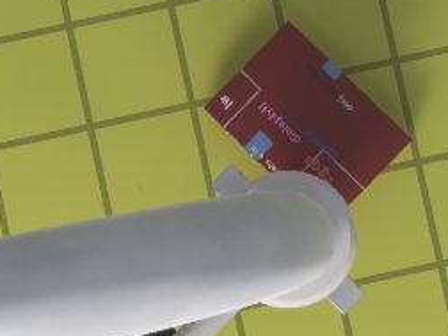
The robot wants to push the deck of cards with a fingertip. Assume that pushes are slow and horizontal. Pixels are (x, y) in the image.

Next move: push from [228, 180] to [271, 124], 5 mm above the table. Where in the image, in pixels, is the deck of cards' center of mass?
[307, 125]

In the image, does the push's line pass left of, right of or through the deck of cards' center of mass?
Left of it

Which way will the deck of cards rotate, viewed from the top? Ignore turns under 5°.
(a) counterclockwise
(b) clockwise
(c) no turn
b
